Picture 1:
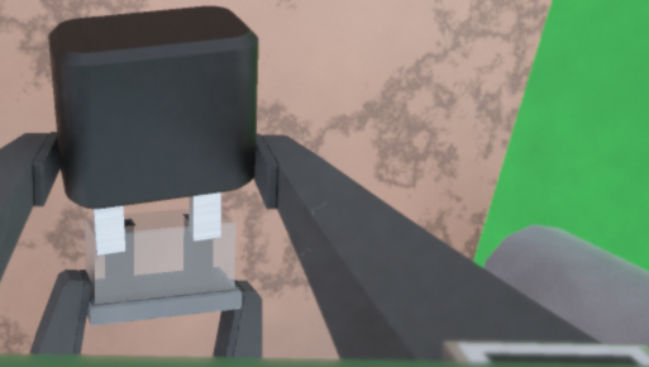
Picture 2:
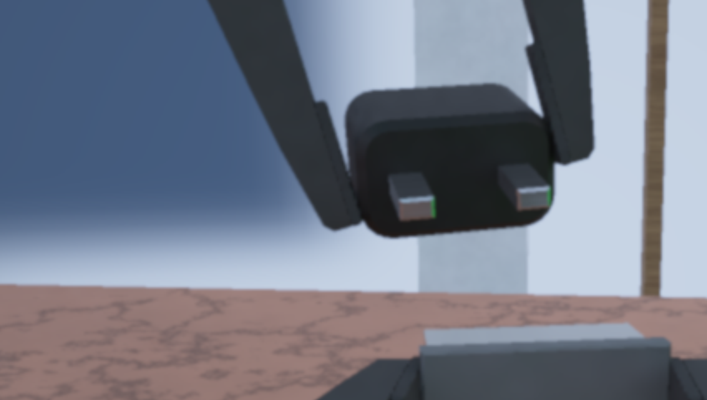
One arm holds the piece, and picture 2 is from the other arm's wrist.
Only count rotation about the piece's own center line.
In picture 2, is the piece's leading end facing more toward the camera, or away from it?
toward

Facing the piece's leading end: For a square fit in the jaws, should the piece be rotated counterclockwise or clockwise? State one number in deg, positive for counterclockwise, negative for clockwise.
+12

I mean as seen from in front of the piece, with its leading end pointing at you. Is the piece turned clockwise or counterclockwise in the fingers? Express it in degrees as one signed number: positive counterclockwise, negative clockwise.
-12
